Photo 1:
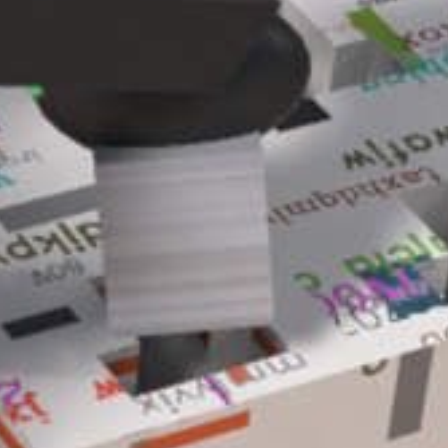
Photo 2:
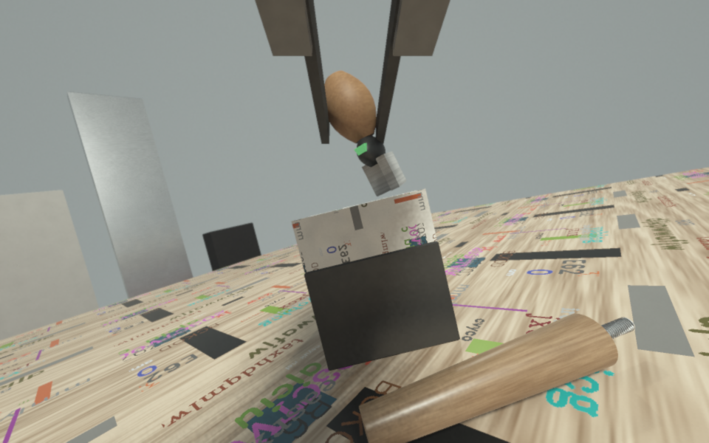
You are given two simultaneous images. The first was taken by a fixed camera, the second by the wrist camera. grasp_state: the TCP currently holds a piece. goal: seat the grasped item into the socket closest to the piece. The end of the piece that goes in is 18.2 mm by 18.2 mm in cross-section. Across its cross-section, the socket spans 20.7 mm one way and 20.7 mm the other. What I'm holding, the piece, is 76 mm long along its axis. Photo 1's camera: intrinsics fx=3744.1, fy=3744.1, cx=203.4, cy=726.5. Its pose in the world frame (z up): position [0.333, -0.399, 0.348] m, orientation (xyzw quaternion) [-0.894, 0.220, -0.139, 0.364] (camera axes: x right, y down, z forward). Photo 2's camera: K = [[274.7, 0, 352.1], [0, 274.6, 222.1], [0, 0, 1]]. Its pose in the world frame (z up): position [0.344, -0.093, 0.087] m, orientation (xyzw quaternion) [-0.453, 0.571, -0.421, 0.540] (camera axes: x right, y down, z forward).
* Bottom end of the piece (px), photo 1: (190, 295)
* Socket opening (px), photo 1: (167, 321)
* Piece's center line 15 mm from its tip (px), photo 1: (179, 173)
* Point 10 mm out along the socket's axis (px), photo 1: (174, 250)
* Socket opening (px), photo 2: (390, 196)
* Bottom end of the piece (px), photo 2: (390, 190)
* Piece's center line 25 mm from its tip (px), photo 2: (372, 153)
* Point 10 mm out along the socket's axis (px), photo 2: (386, 181)
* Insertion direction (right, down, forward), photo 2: [0.24, 0.97, 0.06]
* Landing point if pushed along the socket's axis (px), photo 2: (392, 196)
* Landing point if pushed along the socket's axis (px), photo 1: (186, 324)
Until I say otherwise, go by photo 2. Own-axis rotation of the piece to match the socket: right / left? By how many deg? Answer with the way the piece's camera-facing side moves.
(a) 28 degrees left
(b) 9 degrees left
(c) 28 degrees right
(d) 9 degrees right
c
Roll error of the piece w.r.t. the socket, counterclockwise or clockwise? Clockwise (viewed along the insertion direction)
Clockwise
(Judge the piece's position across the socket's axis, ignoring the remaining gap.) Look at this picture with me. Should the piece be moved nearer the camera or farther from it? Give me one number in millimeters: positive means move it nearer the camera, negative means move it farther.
+2.0 mm
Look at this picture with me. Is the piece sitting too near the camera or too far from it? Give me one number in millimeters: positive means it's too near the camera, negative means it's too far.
-2.0 mm
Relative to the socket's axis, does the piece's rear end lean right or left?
Left
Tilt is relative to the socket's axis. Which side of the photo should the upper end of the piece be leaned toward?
The right.
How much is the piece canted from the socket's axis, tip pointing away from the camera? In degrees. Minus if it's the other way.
5
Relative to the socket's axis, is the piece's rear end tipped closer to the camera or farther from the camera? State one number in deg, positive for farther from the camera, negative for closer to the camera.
-5
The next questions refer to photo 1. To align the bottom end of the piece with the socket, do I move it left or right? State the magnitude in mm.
2.3 mm left
